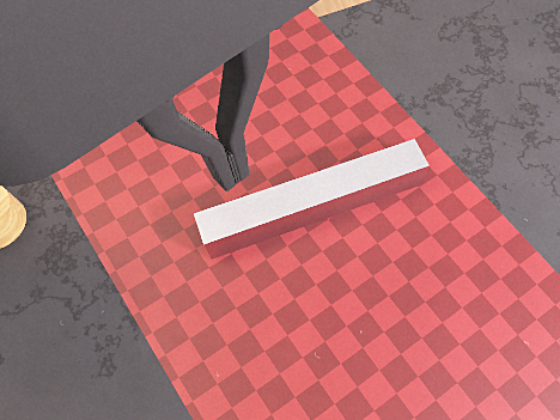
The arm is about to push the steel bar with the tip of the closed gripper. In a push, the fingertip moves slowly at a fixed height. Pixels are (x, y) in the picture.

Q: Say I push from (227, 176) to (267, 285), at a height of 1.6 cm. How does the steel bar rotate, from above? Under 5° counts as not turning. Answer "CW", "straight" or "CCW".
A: CCW
